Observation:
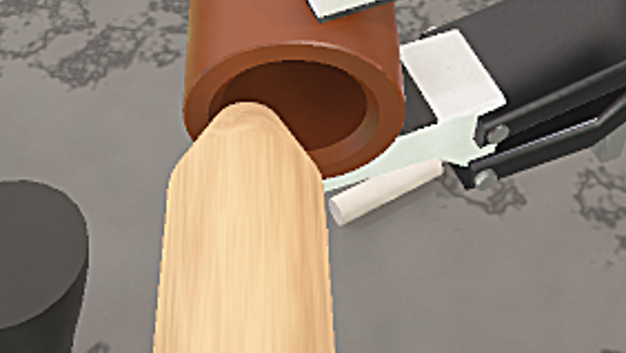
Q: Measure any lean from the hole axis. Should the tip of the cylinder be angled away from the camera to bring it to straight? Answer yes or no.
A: no

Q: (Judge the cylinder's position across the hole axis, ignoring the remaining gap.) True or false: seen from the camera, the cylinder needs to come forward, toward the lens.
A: True

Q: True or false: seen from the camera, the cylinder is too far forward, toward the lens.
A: False

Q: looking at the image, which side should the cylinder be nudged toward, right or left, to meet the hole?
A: right
